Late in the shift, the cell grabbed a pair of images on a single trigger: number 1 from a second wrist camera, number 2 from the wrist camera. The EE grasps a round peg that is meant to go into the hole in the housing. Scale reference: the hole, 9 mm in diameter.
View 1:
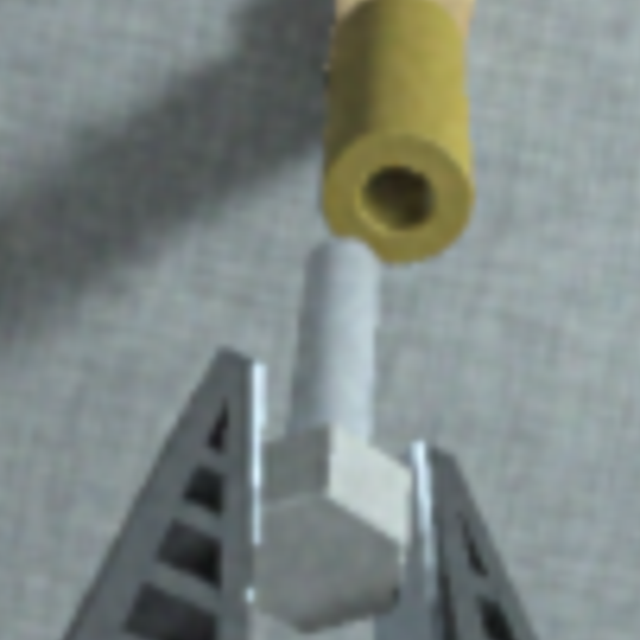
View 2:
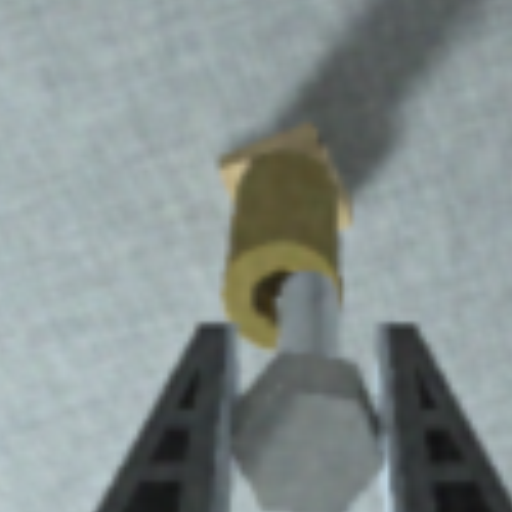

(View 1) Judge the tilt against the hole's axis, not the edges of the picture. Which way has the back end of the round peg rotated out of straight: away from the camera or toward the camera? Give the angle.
Away from the camera, 3°
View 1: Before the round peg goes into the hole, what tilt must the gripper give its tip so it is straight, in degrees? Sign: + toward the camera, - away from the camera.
-3°
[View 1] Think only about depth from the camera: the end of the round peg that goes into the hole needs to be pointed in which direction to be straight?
Away from the camera
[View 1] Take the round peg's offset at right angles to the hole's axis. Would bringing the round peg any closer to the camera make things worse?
No
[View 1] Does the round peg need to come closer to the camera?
Yes.
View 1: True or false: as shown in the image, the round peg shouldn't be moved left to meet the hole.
True
